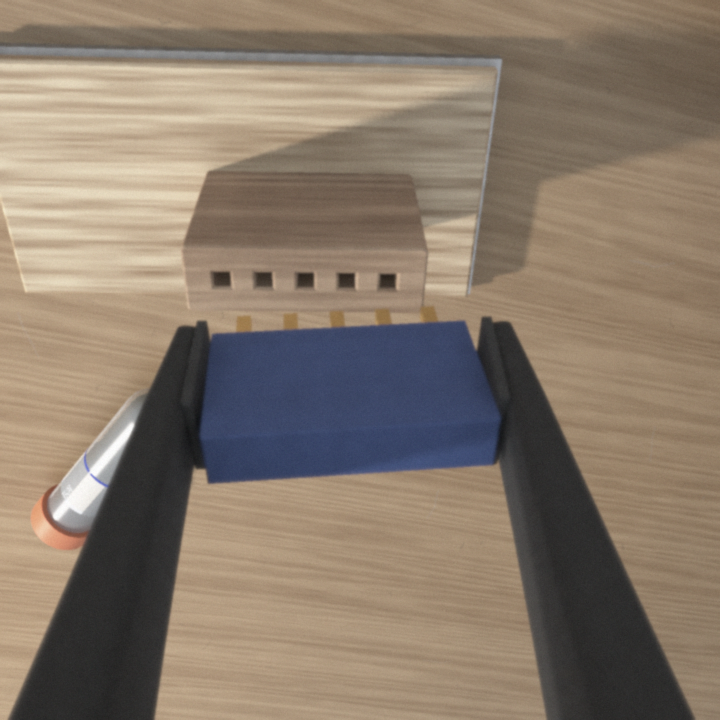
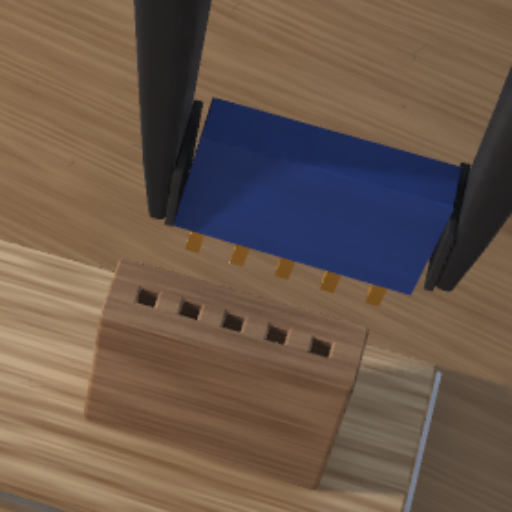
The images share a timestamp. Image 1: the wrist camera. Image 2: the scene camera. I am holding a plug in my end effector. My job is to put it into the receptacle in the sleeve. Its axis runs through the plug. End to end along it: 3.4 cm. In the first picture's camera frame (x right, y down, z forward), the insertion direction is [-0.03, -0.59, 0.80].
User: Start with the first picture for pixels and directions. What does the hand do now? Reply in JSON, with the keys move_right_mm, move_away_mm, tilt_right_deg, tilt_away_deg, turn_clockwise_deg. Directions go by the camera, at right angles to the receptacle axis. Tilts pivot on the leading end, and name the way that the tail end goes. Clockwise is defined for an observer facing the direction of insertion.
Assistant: {"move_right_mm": -5.8, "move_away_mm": 2.0, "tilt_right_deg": -4, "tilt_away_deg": 0, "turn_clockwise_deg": 2}
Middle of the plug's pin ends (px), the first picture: (336, 316)
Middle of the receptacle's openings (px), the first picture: (305, 281)
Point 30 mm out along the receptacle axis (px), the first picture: (300, 376)
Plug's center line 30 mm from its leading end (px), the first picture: (350, 431)
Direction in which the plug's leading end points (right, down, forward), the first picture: [-0.09, -0.60, 0.80]
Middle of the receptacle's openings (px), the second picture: (234, 321)
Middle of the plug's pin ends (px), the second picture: (282, 272)
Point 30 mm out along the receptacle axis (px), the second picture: (260, 220)
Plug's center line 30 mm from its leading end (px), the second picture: (324, 167)
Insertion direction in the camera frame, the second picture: [0.03, 0.60, 0.80]
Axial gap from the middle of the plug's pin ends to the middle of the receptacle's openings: 15.3 mm
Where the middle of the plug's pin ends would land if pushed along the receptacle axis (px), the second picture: (268, 322)
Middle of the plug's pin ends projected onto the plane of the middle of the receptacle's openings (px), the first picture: (336, 273)
